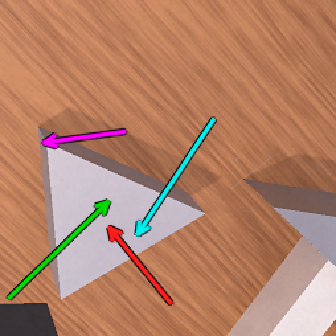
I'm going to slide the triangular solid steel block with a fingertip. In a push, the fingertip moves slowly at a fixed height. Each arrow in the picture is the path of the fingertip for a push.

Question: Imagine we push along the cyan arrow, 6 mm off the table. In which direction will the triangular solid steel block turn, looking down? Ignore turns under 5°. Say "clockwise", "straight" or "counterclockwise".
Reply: clockwise
